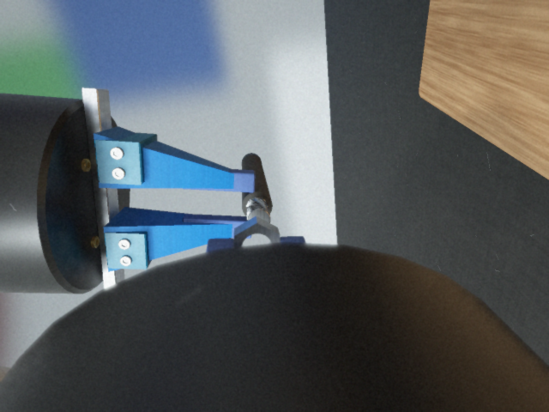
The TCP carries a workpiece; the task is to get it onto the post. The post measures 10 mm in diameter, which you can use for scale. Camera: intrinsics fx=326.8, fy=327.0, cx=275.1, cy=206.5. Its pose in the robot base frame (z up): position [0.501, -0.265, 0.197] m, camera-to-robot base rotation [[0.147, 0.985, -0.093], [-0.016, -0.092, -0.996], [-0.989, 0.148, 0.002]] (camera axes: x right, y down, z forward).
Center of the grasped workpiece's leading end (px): (256, 239)
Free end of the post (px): (259, 220)
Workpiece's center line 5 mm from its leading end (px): (256, 244)
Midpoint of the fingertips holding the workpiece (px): (256, 245)
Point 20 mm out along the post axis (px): (261, 241)
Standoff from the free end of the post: 15 mm
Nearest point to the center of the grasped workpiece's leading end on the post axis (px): (261, 234)
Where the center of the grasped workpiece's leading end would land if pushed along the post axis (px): (254, 224)
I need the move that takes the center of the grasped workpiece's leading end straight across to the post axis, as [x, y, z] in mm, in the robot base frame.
[-1.3, 0.5, -2.0]
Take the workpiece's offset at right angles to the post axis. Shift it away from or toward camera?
Toward
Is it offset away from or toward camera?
Away
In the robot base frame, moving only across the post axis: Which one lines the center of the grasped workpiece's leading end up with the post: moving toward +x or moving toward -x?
-x
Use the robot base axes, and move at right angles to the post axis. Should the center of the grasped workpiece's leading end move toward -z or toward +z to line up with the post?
-z
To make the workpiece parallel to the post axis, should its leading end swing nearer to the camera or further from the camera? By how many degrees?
4 degrees nearer
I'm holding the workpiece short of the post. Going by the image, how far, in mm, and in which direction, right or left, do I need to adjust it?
2 mm, right
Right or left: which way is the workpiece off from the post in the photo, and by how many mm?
Left, 2 mm
